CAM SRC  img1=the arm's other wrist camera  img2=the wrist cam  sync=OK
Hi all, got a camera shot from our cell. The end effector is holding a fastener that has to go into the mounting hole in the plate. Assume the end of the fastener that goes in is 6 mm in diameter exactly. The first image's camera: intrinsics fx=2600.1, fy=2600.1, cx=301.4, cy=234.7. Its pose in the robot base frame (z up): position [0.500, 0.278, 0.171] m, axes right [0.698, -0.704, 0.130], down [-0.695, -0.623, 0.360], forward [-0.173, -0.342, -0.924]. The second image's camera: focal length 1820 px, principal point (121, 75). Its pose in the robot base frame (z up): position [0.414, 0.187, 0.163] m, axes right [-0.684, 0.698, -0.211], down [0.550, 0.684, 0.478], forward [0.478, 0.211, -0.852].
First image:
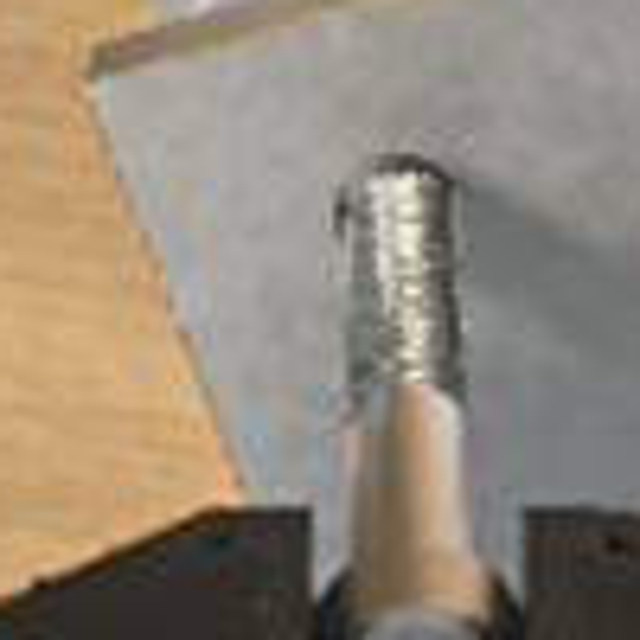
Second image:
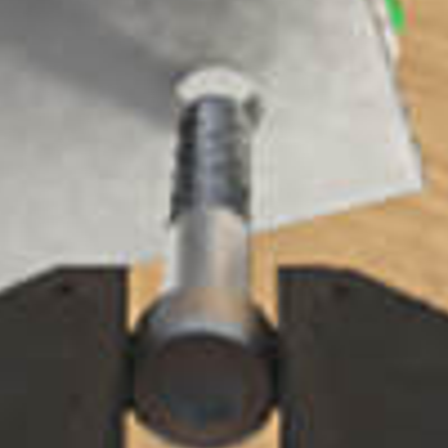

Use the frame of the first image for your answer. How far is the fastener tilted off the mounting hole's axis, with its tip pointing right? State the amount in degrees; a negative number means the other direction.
-1

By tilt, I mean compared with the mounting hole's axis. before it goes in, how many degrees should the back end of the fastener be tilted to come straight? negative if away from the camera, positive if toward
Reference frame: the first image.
+5°

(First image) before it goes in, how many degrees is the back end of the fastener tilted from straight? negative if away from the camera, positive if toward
-5°

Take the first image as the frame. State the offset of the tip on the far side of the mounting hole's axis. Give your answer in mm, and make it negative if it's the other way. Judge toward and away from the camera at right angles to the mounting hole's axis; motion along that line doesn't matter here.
-1
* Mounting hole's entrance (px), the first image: (399, 213)
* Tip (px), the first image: (401, 217)
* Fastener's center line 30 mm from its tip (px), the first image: (413, 546)
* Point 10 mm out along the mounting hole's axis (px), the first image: (397, 291)
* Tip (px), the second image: (214, 126)
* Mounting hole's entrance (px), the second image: (216, 108)
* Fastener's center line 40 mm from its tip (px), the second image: (202, 383)
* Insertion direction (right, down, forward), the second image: [0.04, -0.44, 0.90]
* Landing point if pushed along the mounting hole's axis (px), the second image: (214, 115)
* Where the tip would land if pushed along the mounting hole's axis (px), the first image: (401, 203)

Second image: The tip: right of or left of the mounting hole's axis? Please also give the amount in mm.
0 mm

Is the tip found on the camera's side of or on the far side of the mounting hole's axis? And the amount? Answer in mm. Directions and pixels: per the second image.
Far side, 1 mm
